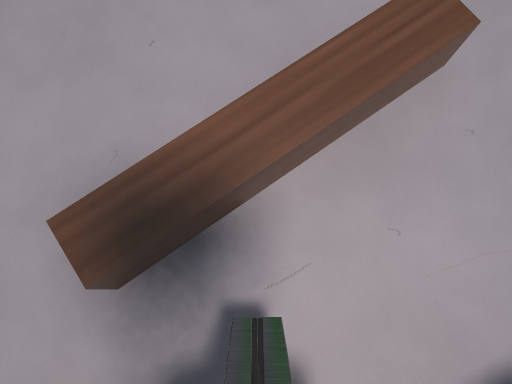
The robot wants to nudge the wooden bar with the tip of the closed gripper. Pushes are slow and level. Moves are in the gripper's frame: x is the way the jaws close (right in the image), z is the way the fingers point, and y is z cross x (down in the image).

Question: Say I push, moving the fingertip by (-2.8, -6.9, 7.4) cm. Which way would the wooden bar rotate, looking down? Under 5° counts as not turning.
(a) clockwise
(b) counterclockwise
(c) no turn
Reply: a

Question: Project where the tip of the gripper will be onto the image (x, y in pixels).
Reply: (182, 59)

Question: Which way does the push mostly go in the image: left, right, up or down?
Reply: up

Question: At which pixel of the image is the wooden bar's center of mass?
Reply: (275, 131)
